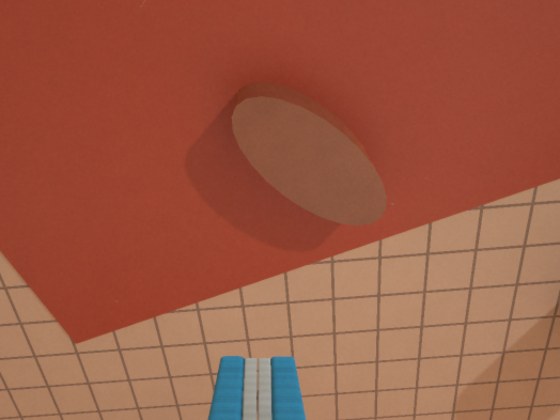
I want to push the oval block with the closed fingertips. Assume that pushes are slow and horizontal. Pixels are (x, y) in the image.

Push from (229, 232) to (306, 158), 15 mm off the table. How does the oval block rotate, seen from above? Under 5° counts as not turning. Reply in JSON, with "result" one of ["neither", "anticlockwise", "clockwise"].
{"result": "neither"}
